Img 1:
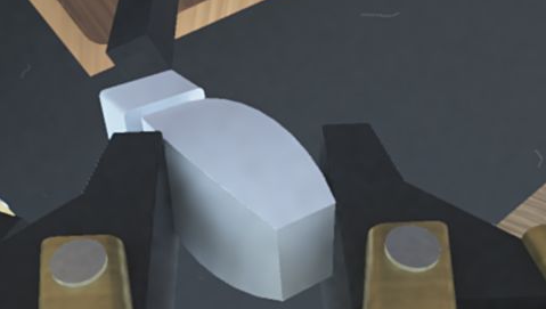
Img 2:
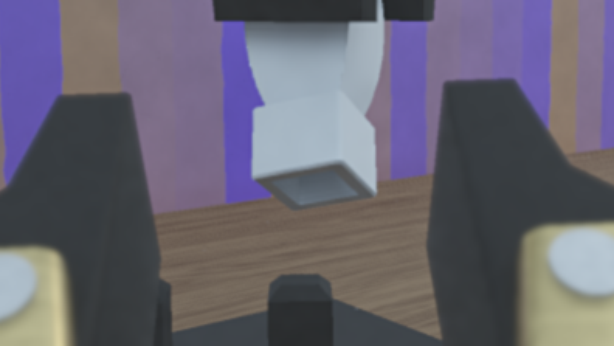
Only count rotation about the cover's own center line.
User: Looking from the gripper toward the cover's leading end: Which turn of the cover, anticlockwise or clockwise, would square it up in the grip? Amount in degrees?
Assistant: Clockwise, 4°
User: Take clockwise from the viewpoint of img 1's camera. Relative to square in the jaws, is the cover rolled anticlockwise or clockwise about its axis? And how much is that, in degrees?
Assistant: Anticlockwise, 4°
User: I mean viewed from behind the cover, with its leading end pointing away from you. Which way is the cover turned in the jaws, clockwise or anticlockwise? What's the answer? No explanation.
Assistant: Anticlockwise
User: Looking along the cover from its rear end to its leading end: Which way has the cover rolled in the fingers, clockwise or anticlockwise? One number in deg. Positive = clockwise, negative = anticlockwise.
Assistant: -4
